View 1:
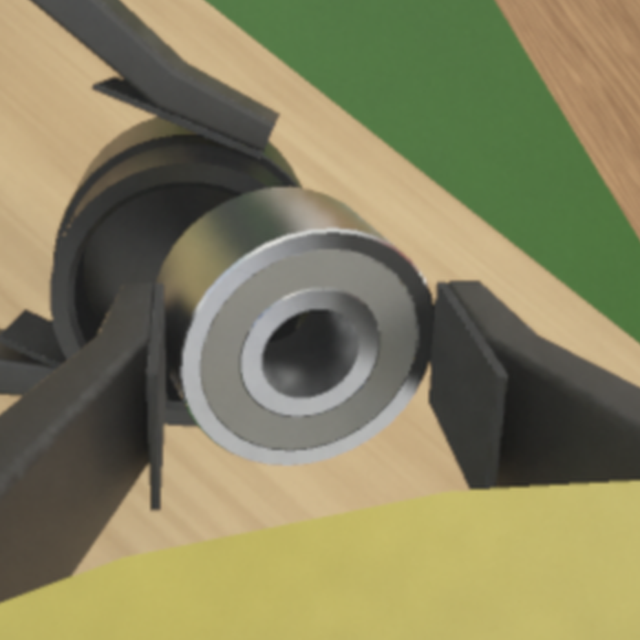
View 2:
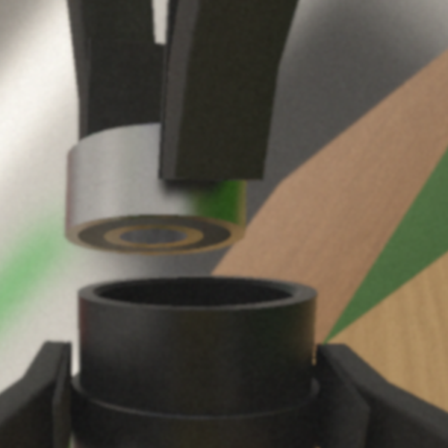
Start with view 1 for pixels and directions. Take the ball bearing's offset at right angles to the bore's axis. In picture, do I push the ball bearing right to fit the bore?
No
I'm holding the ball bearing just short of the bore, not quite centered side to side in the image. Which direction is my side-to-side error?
Rightward.
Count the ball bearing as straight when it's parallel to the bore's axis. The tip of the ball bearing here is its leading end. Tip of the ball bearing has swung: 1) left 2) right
1
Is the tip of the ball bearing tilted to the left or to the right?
The tip is tilted to the left.
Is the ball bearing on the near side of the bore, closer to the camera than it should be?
Yes
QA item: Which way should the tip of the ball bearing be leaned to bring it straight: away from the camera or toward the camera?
The tip should be leaned 10° away from the camera.
